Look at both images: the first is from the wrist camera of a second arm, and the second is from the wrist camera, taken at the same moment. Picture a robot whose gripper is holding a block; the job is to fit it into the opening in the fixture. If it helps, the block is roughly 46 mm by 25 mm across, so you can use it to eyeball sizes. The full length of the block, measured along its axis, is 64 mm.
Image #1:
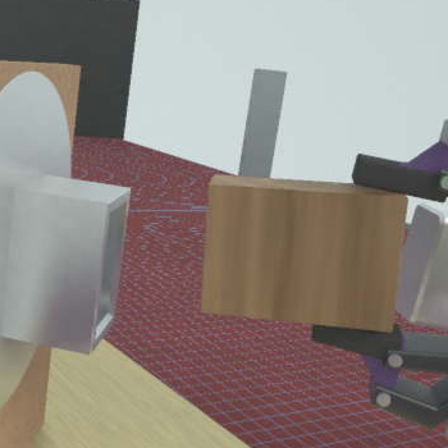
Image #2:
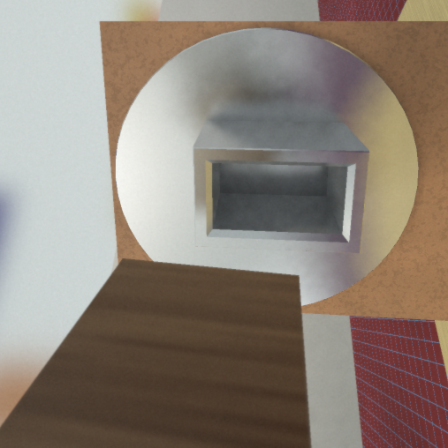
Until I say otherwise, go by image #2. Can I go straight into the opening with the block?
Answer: Not yet. Swing the block's rear end 4° right, pivoting on its leading end. Shift the block 20.2 mm right and 12.6 mm toward the camera. Then guide it straight in.
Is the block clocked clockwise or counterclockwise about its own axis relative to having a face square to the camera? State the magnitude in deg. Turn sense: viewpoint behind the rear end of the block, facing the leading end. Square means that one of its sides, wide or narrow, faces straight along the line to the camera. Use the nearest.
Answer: 14° counterclockwise
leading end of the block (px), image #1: (207, 241)
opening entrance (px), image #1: (111, 268)
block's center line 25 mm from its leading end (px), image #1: (277, 247)
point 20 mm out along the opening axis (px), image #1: (161, 277)
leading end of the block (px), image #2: (208, 308)
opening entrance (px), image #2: (278, 201)
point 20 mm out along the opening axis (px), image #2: (282, 233)
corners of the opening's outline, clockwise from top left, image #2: (211, 165), (349, 168), (343, 237), (211, 232)
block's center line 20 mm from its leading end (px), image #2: (189, 377)
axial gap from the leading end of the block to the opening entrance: 36.7 mm
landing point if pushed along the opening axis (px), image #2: (220, 231)
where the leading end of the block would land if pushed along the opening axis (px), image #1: (110, 225)
